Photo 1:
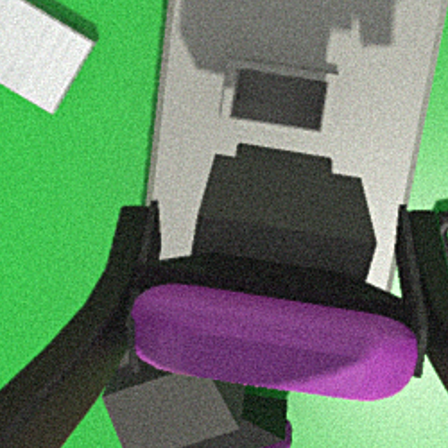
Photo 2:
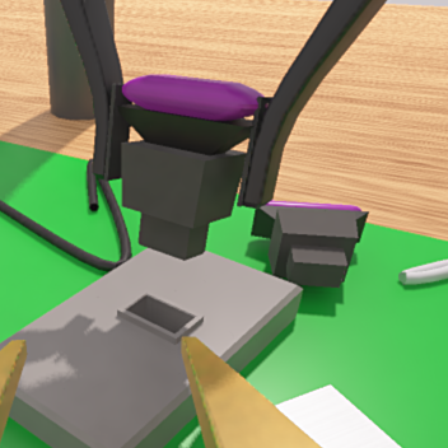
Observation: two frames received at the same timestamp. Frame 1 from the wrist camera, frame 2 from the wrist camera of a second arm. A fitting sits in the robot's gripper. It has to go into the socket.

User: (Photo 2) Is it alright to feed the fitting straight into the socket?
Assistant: Not yet. Tilt the fitting's rear end 3 degrees left and 11 degrees toward the camera, pivoting on its tip. Roll it 3 degrees counterclockwise, as seen from its rear end. Move the fitting 2.4 mm left and 8.9 mm toward the camera. Then slide it straight in.
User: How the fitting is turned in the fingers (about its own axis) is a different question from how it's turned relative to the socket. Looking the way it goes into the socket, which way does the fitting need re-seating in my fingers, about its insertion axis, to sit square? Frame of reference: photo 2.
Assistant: Counterclockwise
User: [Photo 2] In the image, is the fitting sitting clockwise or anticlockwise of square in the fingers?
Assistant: clockwise
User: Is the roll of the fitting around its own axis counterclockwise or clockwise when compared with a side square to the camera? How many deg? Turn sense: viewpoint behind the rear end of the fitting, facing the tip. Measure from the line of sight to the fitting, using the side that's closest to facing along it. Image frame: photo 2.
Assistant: 35 degrees clockwise
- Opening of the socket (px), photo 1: (278, 99)
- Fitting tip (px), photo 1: (280, 169)
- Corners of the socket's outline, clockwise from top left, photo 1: (236, 68), (327, 82), (319, 130), (230, 116)
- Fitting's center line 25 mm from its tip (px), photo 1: (277, 241)
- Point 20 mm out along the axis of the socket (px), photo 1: (273, 128)
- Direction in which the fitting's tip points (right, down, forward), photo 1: [0.03, -0.43, 0.90]
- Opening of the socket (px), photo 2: (159, 312)
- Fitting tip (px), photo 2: (170, 249)
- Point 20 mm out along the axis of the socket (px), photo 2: (162, 267)
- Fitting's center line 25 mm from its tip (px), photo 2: (179, 180)
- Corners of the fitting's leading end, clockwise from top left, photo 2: (139, 244), (158, 239), (202, 254), (184, 260)
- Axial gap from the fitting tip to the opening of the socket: 22.5 mm
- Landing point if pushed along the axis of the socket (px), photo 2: (167, 299)
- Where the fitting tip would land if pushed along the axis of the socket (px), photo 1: (285, 133)
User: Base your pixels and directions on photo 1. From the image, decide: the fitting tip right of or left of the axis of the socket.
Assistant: Right
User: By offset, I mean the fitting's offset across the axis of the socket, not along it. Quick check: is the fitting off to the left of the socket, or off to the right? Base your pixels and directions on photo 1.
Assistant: It's off to the right.
